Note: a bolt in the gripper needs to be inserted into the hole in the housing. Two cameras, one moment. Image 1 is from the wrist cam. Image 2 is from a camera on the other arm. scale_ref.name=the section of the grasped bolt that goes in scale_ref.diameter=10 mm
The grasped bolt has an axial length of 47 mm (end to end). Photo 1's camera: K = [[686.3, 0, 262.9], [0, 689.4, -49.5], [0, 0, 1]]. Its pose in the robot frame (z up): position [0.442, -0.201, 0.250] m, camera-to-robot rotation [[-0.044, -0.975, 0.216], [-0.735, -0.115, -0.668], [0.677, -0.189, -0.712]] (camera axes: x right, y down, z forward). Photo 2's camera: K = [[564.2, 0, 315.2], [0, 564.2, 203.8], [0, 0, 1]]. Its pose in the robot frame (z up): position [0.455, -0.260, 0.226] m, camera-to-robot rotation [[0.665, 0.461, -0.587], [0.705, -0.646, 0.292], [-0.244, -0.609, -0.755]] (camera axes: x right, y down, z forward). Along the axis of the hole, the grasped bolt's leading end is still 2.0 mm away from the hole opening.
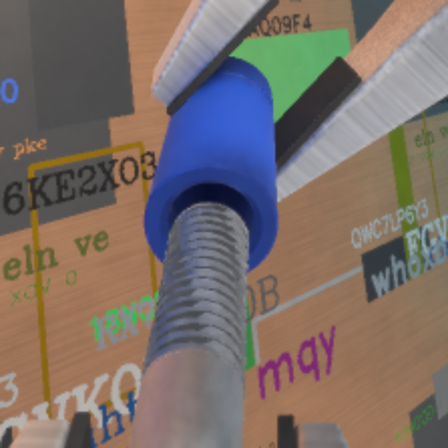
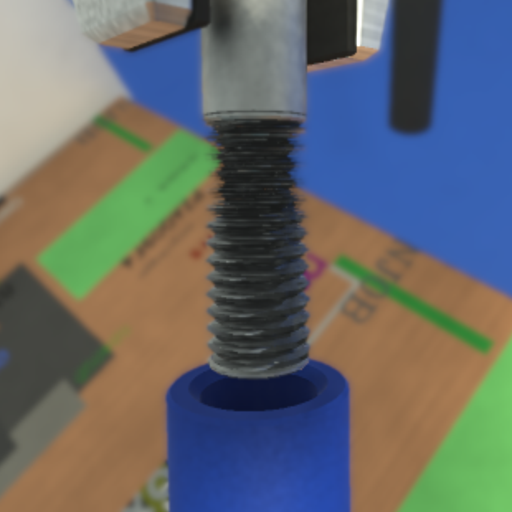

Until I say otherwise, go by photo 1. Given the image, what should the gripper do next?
It's lined up and straight, so push it straight in.
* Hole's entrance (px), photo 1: [210, 226]
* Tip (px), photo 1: [209, 235]
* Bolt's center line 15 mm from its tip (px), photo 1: [199, 325]
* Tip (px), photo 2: [259, 362]
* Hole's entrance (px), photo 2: [259, 382]
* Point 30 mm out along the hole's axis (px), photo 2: [253, 65]
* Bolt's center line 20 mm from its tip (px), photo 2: [256, 152]
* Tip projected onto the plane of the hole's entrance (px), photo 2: [259, 382]
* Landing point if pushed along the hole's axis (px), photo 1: [210, 225]
